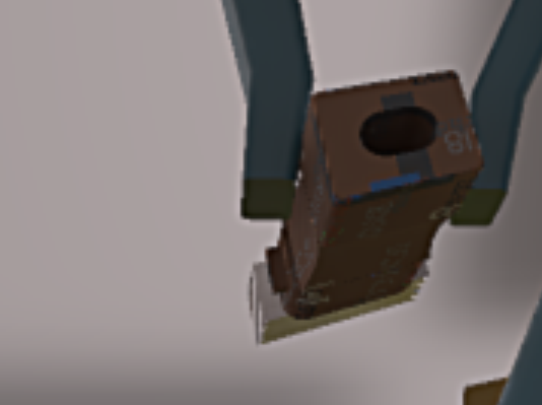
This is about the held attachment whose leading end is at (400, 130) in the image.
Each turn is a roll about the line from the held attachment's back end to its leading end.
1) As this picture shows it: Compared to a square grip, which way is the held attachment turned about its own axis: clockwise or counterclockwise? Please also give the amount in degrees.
Counterclockwise, 19 degrees

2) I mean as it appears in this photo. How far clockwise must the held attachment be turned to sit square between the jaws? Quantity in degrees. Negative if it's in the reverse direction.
19

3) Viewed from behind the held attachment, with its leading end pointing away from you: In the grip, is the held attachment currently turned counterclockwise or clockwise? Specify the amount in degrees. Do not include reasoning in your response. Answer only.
Clockwise, 19 degrees
